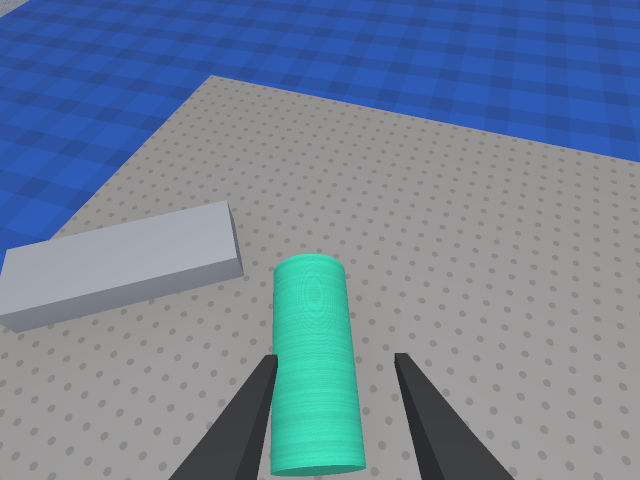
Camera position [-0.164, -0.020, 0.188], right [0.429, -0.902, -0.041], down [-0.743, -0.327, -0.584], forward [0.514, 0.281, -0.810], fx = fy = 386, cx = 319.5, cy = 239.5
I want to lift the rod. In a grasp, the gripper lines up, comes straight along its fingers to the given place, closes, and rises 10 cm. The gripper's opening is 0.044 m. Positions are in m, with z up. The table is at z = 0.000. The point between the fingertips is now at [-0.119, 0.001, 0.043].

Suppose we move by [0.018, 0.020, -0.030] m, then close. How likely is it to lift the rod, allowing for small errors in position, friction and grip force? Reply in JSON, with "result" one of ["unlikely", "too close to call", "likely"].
{"result": "likely"}

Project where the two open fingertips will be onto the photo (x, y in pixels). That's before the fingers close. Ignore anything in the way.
[267, 328] and [358, 327]

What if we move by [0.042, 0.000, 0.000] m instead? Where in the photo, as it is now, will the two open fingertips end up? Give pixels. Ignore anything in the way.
[324, 273] and [426, 271]

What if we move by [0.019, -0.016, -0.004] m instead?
[336, 337] and [447, 336]

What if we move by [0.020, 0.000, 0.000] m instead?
[301, 315] and [410, 313]
